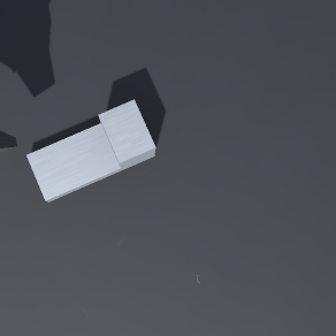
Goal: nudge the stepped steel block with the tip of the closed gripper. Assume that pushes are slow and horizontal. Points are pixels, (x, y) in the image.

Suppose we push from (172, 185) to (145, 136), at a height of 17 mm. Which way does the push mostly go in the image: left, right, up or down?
up

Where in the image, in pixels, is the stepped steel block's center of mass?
(104, 147)

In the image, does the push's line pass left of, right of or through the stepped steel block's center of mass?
Right of it

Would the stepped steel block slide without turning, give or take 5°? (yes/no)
no
